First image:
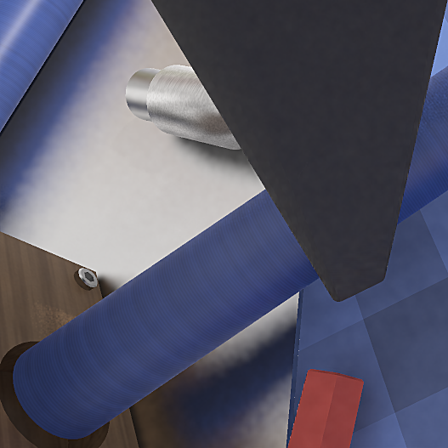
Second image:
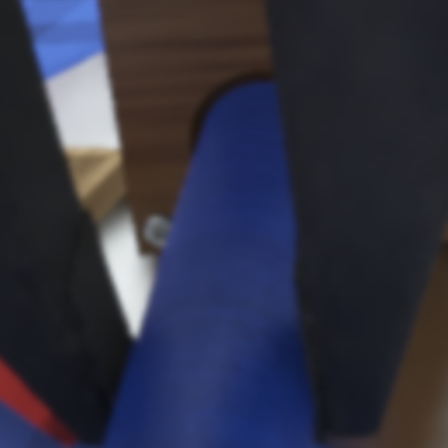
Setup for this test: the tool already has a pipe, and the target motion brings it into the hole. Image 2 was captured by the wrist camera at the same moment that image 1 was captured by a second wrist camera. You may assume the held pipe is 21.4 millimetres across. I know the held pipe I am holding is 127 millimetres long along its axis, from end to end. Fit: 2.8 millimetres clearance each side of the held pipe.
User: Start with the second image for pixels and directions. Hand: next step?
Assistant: It's lined up and straight, so slide it straight in.
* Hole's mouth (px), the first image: (58, 397)
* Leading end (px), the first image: (60, 391)
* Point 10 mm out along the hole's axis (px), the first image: (98, 369)
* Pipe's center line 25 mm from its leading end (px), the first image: (162, 322)
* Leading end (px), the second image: (266, 142)
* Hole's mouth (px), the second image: (268, 145)
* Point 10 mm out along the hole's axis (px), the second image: (263, 170)
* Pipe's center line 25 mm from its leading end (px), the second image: (252, 212)
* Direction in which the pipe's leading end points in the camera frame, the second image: [-0.05, -0.58, 0.81]
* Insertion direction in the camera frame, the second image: [-0.05, -0.58, 0.81]
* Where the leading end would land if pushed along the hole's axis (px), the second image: (266, 137)
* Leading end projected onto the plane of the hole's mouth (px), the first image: (52, 396)
